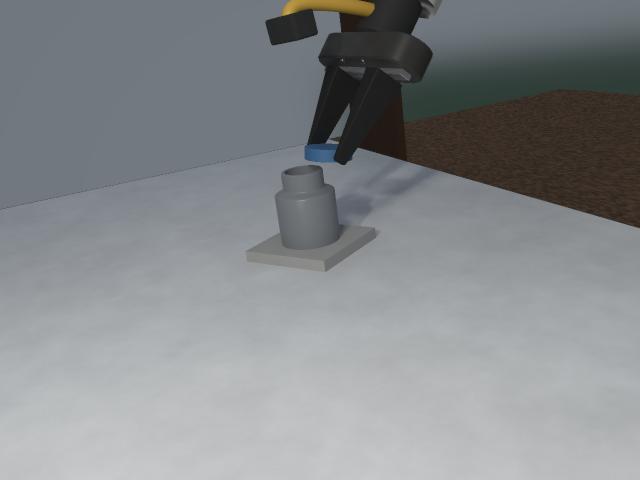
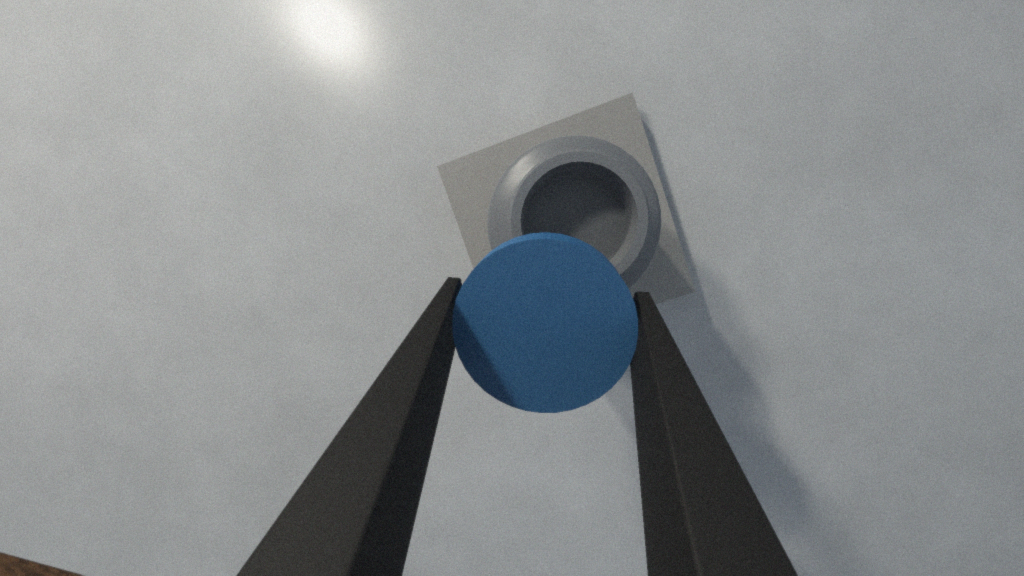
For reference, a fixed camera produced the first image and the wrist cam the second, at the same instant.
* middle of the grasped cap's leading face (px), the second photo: (544, 315)
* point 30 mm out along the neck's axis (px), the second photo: (590, 214)
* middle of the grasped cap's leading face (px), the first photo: (328, 158)
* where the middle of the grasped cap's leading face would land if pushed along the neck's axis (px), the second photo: (544, 311)
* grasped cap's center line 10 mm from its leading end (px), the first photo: (328, 148)

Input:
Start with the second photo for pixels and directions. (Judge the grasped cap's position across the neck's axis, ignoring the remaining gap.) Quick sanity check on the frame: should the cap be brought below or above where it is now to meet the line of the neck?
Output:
Above
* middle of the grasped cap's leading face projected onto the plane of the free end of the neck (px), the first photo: (329, 165)

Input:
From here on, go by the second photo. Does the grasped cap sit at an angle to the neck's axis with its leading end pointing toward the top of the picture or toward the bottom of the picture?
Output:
up

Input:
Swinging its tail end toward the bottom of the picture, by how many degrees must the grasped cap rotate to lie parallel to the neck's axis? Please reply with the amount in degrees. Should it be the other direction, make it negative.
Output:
-9
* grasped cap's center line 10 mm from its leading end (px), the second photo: (543, 328)

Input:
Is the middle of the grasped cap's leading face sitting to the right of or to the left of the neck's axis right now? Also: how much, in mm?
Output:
10 mm left

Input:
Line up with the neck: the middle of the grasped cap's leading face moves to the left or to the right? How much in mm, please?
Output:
10 mm right
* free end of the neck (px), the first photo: (301, 170)
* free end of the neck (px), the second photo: (578, 221)
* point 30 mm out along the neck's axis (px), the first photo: (297, 140)

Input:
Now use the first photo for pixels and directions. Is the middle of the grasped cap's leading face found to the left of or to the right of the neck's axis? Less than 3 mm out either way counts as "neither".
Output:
right

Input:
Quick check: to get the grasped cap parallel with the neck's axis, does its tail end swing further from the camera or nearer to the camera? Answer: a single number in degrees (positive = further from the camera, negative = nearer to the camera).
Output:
-4

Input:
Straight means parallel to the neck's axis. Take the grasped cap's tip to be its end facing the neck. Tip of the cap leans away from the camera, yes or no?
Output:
No
